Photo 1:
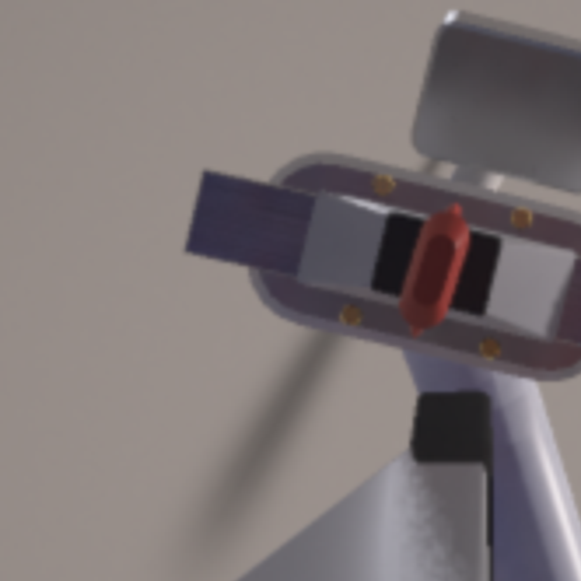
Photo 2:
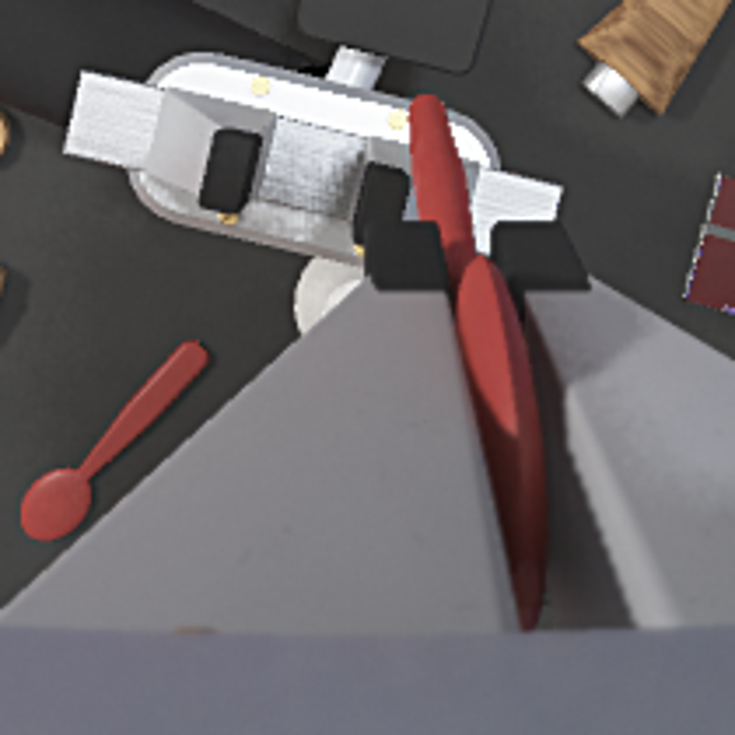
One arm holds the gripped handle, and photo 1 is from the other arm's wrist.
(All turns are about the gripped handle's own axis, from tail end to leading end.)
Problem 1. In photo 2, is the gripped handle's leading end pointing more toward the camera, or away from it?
Away
